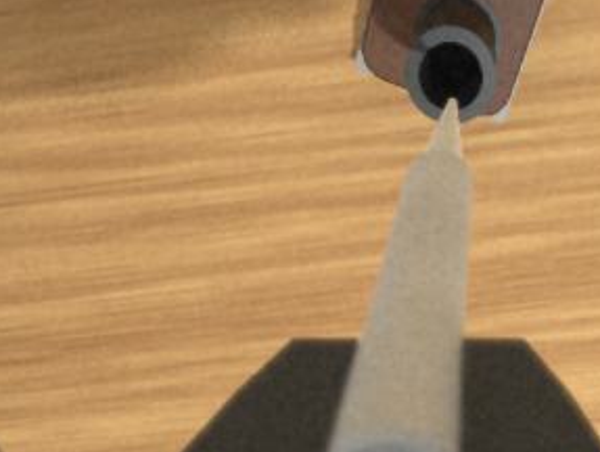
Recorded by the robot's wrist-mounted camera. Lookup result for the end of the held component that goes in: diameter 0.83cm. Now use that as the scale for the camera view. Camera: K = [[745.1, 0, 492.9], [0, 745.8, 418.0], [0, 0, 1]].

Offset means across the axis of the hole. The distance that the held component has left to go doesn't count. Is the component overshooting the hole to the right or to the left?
right
